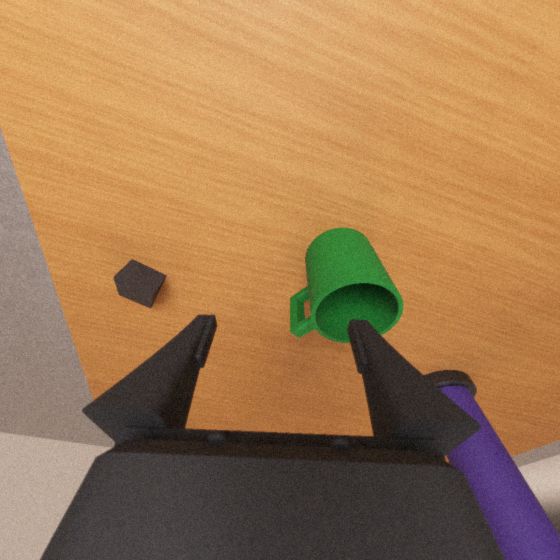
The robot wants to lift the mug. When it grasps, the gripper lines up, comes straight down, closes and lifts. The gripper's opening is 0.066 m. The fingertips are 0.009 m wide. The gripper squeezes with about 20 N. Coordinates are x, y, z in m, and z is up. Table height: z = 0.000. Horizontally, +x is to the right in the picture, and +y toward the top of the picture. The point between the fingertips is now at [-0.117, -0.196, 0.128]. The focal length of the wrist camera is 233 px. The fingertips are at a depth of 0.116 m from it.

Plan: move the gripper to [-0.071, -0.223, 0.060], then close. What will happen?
A finger hits the mug on the way in.

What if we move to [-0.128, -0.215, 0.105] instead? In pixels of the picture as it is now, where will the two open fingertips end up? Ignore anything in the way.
[212, 312] and [316, 316]

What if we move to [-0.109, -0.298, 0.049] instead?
[258, 332] and [322, 334]

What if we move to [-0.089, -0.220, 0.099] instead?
[274, 313] and [374, 316]

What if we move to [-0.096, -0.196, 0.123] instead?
[258, 313] and [386, 317]

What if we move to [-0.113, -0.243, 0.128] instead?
[235, 371] and [341, 375]

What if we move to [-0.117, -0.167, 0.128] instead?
[205, 272] and [360, 276]

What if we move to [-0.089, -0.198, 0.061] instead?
[276, 254] and [367, 257]

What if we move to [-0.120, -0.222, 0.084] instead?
[232, 299] and [324, 302]
